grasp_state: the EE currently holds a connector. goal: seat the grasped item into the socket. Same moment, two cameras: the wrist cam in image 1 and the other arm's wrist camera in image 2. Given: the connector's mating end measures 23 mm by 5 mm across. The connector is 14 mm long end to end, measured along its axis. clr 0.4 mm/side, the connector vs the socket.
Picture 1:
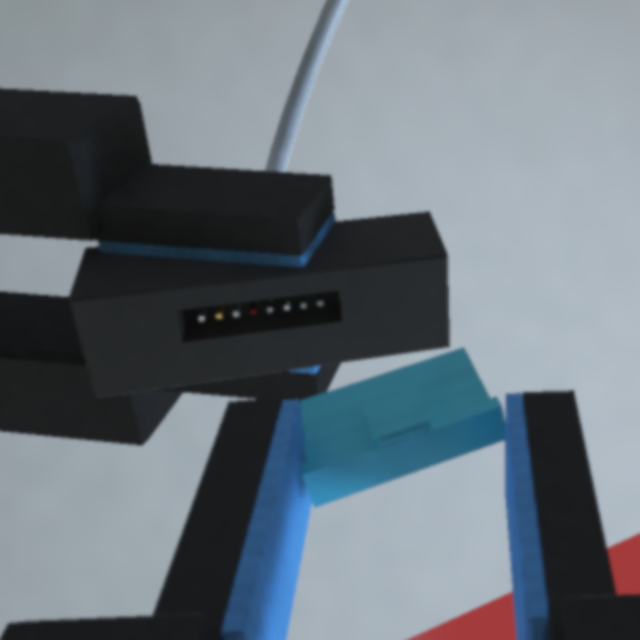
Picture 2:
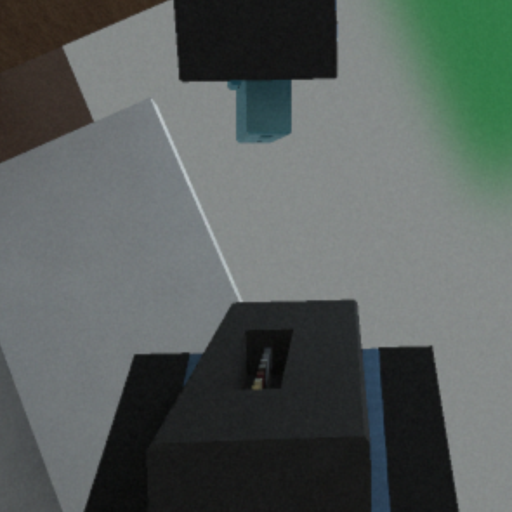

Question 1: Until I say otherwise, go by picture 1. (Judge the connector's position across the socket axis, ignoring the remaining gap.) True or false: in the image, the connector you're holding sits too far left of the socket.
False
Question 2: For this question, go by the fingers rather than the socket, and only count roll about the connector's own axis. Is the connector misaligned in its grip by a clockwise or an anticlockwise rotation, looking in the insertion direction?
Anticlockwise
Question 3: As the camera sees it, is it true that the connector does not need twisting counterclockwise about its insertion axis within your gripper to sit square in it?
Yes
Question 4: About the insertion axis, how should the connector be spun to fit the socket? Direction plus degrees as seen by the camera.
CW 9°
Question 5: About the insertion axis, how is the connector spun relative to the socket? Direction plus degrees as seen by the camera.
CCW 9°
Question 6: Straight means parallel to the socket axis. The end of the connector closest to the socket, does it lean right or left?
It leans left.
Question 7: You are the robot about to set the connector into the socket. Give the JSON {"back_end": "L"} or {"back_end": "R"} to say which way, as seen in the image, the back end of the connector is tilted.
{"back_end": "R"}
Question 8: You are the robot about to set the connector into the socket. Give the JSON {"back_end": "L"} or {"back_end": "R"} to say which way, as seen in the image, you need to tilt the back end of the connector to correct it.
{"back_end": "L"}
